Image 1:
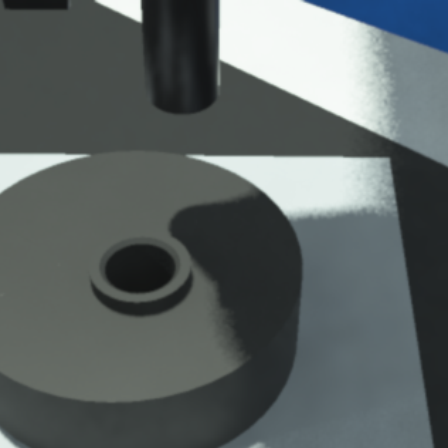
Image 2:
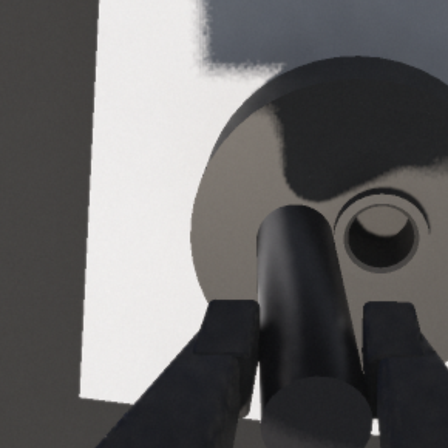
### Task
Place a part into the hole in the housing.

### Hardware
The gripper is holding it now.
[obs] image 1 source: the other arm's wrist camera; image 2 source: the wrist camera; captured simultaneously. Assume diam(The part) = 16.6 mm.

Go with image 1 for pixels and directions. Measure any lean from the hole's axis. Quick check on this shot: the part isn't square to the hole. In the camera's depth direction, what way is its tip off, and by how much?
Away from the camera, 5°

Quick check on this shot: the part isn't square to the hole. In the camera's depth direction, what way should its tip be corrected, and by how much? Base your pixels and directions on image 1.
Toward the camera, 5°

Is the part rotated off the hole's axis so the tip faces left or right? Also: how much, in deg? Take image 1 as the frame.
Left, 1°

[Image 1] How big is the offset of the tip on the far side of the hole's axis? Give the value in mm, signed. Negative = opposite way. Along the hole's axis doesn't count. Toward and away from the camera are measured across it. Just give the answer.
+21.1

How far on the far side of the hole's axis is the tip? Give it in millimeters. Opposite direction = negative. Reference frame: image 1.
+21.1
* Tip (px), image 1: [182, 90]
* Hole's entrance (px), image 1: [139, 264]
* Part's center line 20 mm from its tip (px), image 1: [180, 13]
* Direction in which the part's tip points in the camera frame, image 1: [-0.02, 0.60, 0.80]
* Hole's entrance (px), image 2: [381, 239]
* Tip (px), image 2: [294, 240]
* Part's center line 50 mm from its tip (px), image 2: [308, 353]
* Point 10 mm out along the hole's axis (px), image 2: [383, 254]
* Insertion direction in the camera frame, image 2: [0.01, -0.41, 0.91]
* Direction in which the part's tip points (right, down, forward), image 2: [-0.07, -0.40, 0.91]
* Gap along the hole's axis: 33.0 mm
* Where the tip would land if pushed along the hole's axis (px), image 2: [299, 189]
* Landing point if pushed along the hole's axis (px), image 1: [187, 202]

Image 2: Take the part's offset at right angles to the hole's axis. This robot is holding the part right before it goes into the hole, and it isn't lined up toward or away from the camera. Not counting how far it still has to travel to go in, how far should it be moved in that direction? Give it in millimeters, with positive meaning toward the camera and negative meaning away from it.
-14.0 mm

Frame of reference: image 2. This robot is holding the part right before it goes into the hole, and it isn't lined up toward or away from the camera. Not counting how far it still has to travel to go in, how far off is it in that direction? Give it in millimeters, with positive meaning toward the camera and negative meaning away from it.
+14.0 mm
